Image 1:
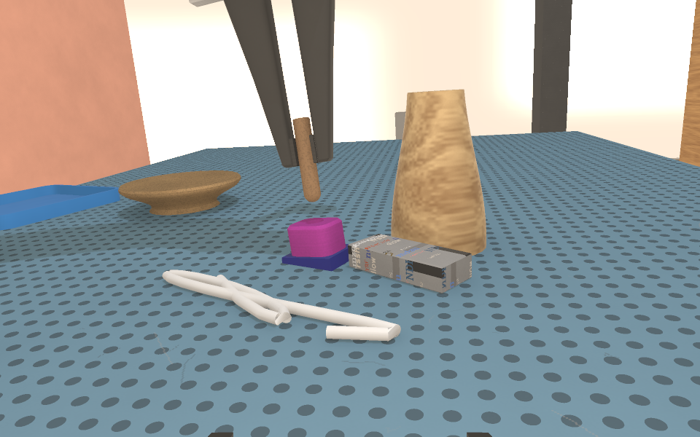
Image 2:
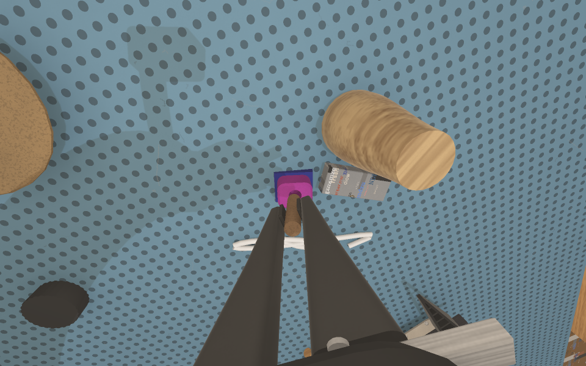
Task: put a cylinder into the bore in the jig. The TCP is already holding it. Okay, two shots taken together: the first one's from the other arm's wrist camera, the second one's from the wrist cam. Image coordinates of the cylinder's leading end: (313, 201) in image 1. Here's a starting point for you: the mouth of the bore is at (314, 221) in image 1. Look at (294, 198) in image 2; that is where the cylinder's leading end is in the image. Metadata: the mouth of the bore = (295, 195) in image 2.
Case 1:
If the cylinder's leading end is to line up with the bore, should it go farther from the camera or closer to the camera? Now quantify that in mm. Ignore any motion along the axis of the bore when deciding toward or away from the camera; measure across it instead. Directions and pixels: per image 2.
4 mm farther

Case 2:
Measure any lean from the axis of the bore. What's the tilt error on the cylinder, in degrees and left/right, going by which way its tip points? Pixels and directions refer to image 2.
4° right

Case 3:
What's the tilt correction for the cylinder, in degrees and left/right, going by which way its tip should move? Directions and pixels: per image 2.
4° left

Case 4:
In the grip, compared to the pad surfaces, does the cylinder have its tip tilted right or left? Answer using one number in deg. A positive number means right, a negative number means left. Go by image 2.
0

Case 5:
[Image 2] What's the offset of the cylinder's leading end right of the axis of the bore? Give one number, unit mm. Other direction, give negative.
-1

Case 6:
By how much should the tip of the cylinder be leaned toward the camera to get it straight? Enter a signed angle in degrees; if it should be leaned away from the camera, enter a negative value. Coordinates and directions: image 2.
8°

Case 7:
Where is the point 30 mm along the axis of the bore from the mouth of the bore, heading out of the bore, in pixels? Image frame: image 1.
(306, 170)

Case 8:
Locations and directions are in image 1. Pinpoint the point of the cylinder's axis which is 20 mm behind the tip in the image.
(308, 167)

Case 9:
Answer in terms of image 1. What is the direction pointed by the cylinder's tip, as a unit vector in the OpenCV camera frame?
[0.15, 0.99, 0.04]

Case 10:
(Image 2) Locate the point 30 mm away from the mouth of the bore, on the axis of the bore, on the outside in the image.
(297, 216)

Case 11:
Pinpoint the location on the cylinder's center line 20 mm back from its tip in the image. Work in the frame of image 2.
(293, 208)

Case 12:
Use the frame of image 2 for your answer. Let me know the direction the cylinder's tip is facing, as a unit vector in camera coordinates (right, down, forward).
[0.02, -0.31, 0.95]

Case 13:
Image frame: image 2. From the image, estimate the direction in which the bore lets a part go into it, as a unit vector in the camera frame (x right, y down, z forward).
[-0.06, -0.42, 0.90]

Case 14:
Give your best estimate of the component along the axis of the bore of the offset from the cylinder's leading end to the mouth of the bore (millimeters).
11

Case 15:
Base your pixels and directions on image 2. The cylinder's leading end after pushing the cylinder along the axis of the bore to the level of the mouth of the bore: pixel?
(293, 191)

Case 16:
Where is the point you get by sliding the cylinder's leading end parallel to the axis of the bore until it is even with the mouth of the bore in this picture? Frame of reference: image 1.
(316, 219)

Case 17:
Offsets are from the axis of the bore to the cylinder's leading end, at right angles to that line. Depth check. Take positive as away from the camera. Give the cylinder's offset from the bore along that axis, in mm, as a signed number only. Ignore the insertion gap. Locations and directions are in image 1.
+4
